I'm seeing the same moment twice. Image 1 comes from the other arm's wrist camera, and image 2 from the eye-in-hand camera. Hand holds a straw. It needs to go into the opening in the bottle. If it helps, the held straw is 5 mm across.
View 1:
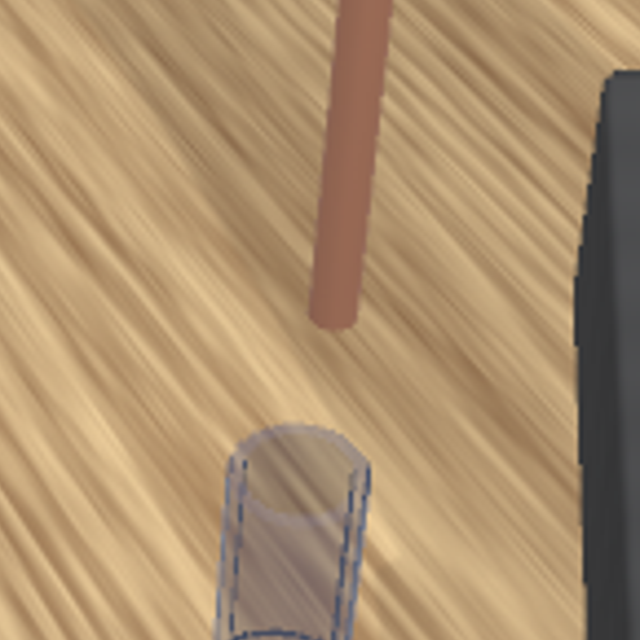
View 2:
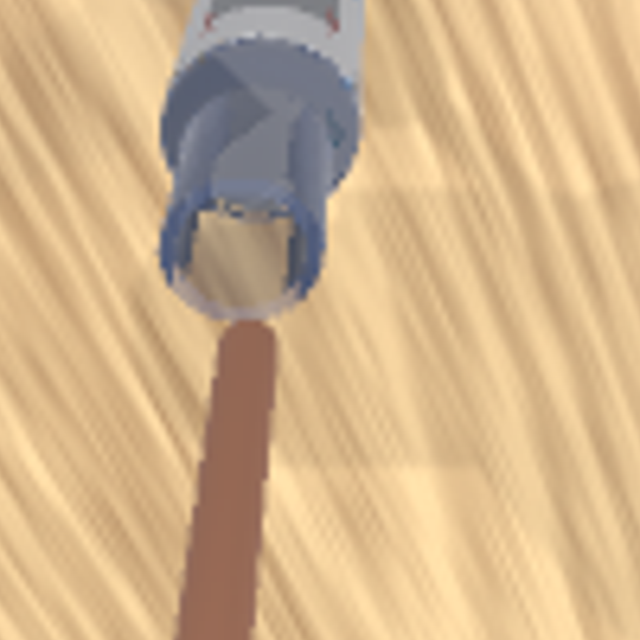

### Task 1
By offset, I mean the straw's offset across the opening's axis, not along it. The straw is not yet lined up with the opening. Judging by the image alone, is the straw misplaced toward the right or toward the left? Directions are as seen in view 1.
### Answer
Toward the right

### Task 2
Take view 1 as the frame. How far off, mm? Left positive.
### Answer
-1.7 mm

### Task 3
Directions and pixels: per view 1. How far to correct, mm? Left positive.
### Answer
1.7 mm
